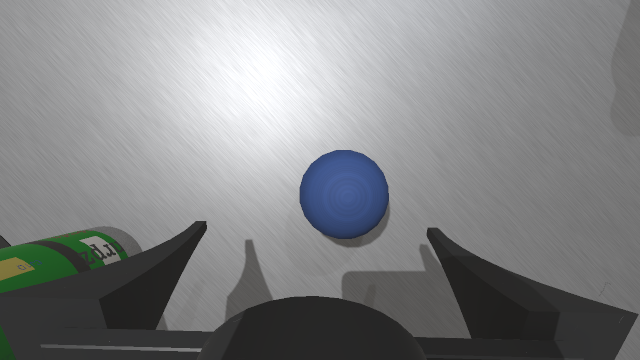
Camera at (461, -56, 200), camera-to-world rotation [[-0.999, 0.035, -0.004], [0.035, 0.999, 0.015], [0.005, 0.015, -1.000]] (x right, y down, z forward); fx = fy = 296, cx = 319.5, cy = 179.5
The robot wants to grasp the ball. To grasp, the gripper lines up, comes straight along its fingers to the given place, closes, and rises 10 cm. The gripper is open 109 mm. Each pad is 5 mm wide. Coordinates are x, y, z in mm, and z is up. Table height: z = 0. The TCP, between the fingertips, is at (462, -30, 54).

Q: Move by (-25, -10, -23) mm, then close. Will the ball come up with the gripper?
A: Yes

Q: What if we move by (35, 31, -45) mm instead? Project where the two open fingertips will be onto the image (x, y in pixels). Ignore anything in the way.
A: (180, 262) and (348, 266)

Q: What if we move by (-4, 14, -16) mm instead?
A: (226, 244) and (424, 250)

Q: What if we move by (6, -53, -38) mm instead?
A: (216, 129) and (392, 134)

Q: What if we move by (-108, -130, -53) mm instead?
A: (391, 11) and (554, 16)

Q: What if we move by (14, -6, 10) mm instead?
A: (168, 215) and (404, 222)

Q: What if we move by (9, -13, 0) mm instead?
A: (188, 200) and (408, 206)

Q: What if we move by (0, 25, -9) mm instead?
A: (215, 269) and (422, 274)
